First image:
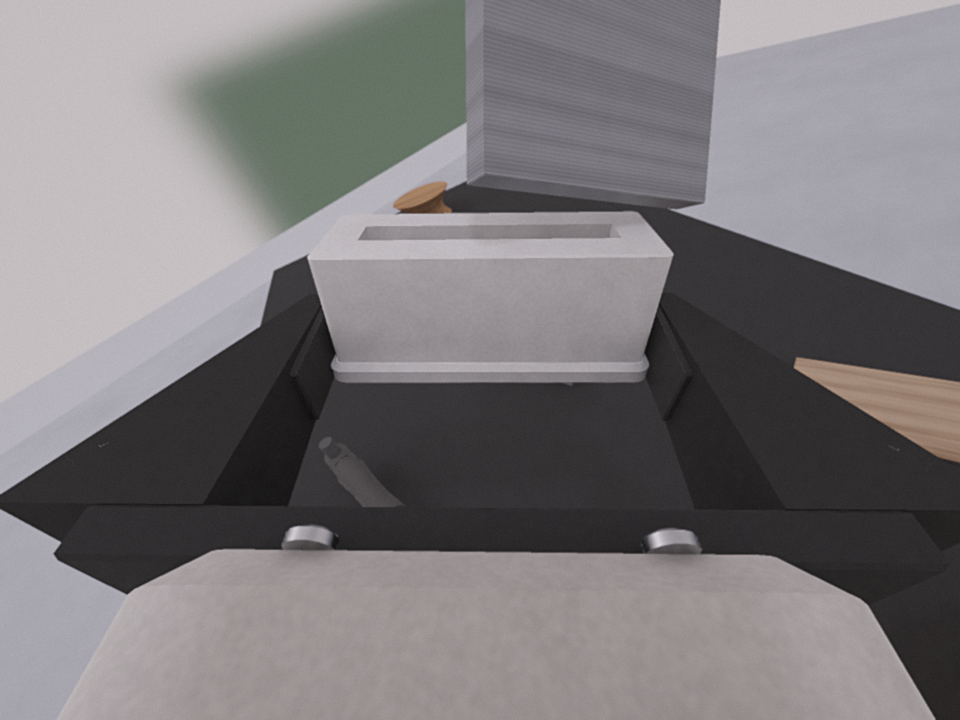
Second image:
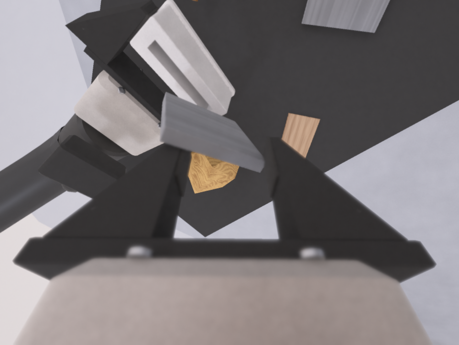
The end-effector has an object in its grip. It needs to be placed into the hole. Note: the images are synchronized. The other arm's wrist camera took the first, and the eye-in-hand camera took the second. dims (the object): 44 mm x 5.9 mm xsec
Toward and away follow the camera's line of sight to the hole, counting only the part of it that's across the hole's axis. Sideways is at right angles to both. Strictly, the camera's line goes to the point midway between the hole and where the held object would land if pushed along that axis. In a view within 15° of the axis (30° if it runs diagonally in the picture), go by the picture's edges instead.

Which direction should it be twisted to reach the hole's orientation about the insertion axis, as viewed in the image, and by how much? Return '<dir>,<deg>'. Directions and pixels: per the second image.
clockwise,26

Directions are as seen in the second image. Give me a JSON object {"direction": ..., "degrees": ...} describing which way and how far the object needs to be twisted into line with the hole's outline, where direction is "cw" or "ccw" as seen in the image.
{"direction": "cw", "degrees": 26}

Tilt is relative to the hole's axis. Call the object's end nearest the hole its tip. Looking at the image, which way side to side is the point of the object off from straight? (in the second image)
Left

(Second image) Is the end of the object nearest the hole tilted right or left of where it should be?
left

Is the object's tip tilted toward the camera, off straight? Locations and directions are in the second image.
No.

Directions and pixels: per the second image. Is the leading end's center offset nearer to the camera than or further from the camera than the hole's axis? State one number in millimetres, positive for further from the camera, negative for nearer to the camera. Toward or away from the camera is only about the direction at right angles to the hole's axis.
+7

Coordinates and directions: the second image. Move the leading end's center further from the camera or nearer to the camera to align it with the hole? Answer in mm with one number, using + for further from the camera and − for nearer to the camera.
-7

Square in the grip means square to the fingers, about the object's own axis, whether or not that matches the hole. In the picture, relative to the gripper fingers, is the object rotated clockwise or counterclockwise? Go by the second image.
It's rotated clockwise.

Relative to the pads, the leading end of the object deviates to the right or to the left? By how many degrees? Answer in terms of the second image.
15 deg left
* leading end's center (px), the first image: (597, 195)
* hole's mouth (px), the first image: (488, 231)
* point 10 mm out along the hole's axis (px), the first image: (488, 170)
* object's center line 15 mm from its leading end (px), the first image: (601, 96)
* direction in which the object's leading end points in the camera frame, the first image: [0.00, 0.99, 0.15]
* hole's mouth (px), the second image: (183, 81)
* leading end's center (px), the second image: (201, 112)
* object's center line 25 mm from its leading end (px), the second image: (208, 128)
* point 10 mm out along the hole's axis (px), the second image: (177, 91)
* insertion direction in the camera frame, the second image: [0.16, -0.78, 0.60]
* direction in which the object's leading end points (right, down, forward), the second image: [-0.25, -0.55, 0.79]
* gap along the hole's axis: 6 mm
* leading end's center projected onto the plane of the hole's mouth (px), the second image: (203, 106)
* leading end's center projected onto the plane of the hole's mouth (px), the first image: (591, 231)

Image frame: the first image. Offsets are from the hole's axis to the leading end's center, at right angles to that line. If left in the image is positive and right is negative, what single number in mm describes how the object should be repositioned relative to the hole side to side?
+18 mm

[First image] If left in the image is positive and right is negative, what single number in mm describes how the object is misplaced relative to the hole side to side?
-18 mm

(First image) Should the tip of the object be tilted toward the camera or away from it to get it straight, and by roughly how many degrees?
Away from the camera, 29°
